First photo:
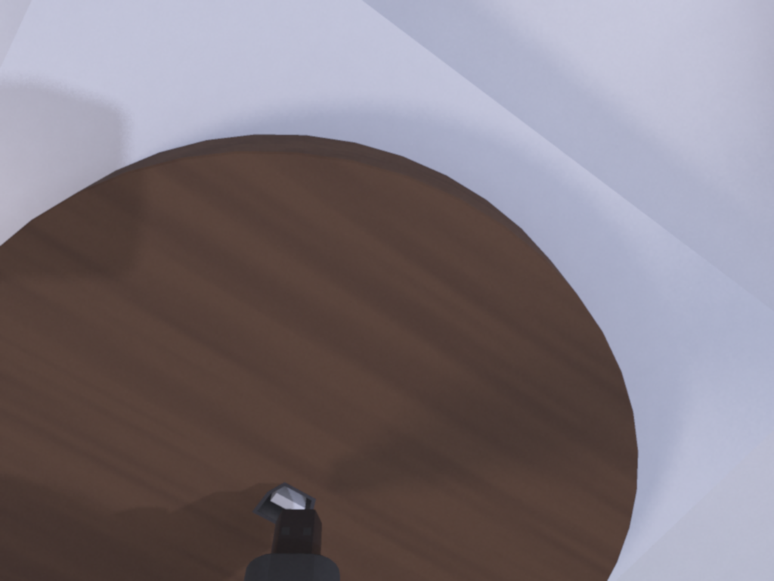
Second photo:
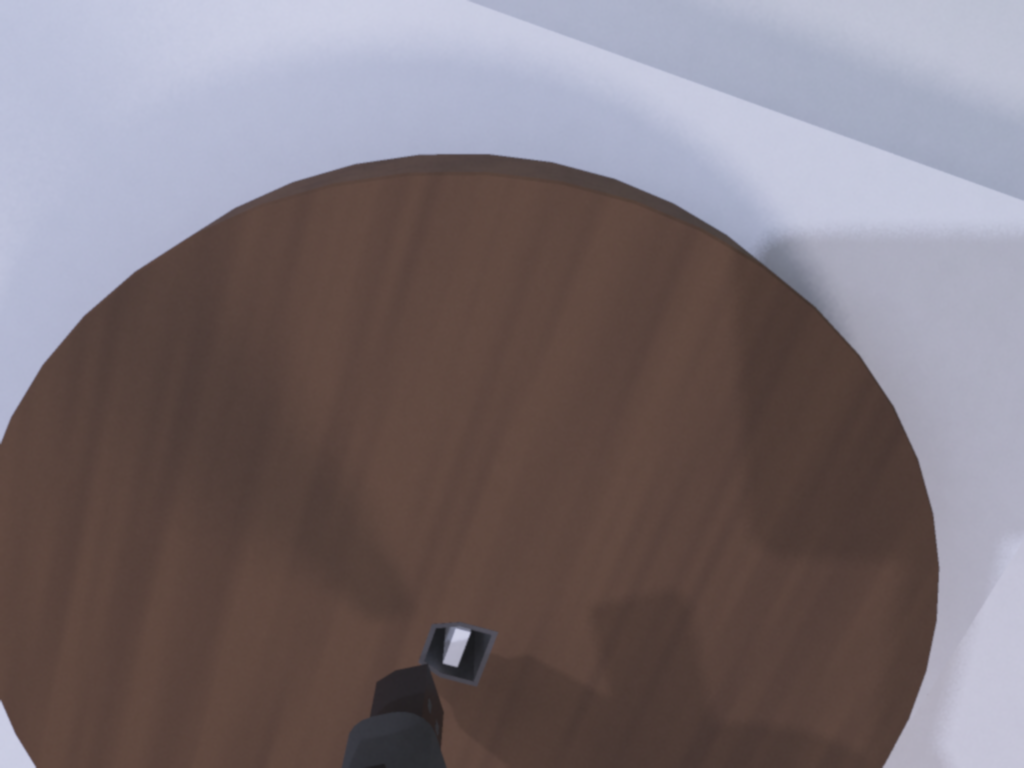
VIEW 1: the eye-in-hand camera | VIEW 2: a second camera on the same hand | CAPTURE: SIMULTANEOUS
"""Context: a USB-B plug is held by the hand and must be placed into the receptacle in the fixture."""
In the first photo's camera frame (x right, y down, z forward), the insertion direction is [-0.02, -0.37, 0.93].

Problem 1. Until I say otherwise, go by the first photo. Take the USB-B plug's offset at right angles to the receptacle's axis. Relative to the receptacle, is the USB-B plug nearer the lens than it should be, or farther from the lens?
Nearer

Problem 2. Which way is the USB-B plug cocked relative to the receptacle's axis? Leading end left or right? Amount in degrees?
Left, 1 degree

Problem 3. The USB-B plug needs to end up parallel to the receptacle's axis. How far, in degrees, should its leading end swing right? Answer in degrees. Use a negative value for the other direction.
1

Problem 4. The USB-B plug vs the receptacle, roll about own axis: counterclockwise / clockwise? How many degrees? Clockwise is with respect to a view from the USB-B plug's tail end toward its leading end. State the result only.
Counterclockwise, 32 degrees

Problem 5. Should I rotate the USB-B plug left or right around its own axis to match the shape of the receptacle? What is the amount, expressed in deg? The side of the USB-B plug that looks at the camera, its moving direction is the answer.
Right, 32 degrees

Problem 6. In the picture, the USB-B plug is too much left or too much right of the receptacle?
Too much right

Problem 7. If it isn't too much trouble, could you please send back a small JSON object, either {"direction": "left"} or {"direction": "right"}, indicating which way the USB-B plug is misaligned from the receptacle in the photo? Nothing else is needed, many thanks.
{"direction": "right"}
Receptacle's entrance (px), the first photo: (287, 507)
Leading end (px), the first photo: (298, 525)
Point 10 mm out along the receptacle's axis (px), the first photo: (281, 544)
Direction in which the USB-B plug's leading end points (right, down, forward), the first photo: [-0.04, -0.37, 0.93]
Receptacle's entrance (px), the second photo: (456, 651)
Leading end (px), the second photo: (409, 692)
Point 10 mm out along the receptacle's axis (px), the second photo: (453, 699)
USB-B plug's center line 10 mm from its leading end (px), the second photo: (401, 747)
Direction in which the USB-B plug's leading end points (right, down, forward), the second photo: [-0.01, -0.35, 0.94]
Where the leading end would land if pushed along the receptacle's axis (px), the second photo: (415, 640)
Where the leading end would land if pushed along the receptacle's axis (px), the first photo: (304, 485)
